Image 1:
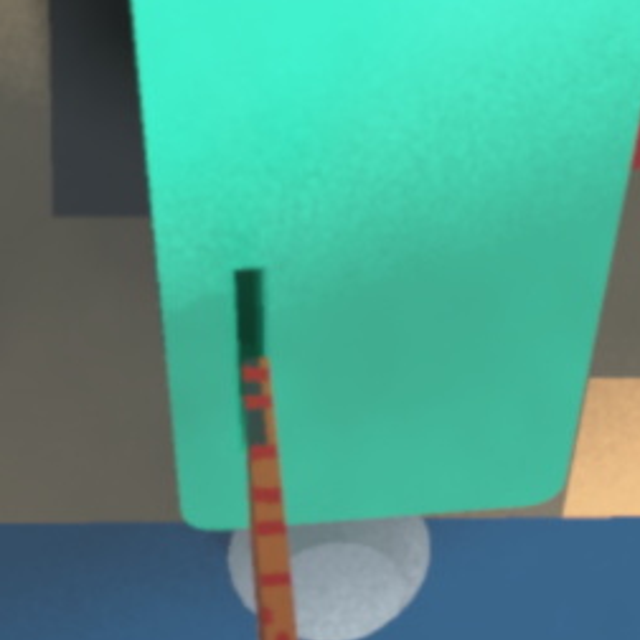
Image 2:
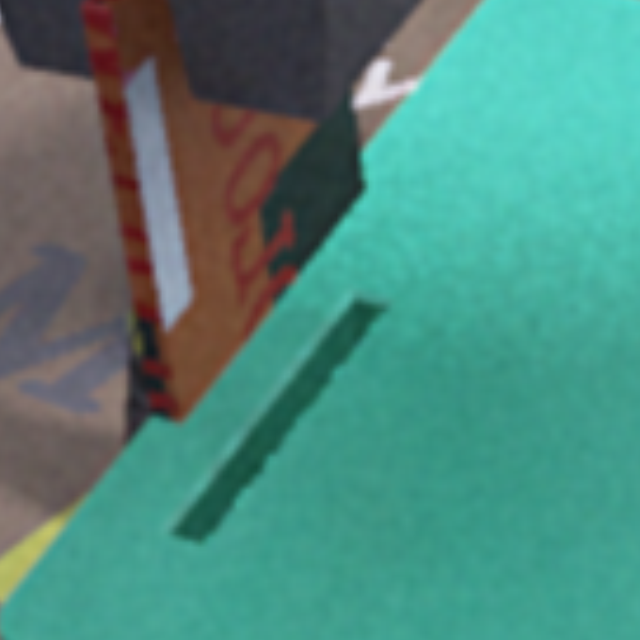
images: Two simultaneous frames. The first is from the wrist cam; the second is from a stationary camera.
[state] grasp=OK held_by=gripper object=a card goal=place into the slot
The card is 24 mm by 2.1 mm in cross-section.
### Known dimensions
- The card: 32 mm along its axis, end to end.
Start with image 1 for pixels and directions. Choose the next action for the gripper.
It's lined up and straight, so guide it straight in.
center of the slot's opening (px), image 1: x=251, y=365
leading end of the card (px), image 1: x=258, y=449
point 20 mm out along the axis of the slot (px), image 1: x=270, y=569
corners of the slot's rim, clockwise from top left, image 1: x=233, y=272, x=262, y=270, x=267, y=447, x=241, y=449
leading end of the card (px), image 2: x=262, y=304
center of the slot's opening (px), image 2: x=278, y=413
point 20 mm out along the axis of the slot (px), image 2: x=242, y=169
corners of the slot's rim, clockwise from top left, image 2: x=353, y=293, x=386, y=302, x=201, y=539, x=168, y=529
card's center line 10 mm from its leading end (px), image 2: x=242, y=179
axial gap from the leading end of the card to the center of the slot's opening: 9.0 mm
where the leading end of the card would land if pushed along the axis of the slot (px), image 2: x=278, y=412
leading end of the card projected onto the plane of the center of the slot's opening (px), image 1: x=250, y=364
